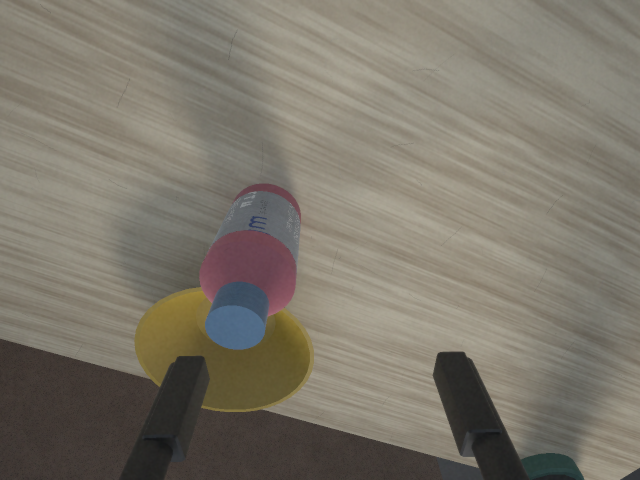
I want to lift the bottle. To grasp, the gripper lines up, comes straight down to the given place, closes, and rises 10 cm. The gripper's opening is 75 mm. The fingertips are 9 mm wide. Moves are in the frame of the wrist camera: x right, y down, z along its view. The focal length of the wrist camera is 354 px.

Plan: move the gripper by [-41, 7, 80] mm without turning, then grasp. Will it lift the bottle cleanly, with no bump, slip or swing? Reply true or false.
false

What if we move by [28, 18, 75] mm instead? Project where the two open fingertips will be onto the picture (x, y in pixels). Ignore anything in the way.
[303, 351] and [441, 349]

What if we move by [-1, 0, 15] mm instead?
[218, 353] and [418, 349]

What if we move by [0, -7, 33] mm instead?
[232, 322] and [409, 319]
